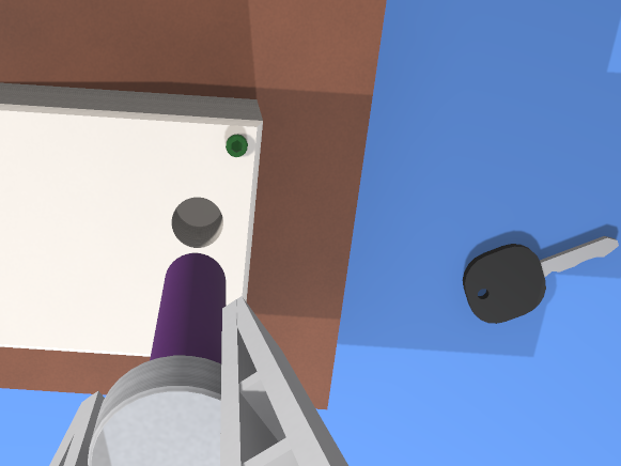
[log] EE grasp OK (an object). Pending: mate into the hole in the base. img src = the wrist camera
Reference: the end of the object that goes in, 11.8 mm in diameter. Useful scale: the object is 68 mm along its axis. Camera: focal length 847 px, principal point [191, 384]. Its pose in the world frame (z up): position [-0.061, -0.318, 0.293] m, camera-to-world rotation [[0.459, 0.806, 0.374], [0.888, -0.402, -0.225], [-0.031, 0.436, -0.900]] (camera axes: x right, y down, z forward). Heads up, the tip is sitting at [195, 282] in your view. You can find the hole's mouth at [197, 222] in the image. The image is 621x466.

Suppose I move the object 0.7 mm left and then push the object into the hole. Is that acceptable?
Yes. It's already straight, so go ahead.
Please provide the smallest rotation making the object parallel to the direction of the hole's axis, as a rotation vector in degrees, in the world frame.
[0, 0, 0]
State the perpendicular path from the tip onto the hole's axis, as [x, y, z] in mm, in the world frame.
[-0.6, -0.4, 0.0]
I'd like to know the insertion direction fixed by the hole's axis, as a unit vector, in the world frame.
[0.00, 0.00, -1.00]
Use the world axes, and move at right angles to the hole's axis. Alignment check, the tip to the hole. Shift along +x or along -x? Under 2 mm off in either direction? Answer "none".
none
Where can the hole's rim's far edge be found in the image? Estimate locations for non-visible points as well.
[195, 247]
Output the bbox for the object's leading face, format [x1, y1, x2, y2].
[164, 252, 225, 311]
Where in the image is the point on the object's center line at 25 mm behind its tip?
[191, 332]
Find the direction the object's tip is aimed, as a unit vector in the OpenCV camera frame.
[0.03, -0.44, 0.90]
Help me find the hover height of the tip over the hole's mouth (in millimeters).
42.0
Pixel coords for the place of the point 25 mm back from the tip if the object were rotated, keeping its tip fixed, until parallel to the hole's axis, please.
[191, 332]
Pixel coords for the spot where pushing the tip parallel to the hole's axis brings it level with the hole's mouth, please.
[200, 224]
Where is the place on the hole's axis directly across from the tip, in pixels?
[191, 280]
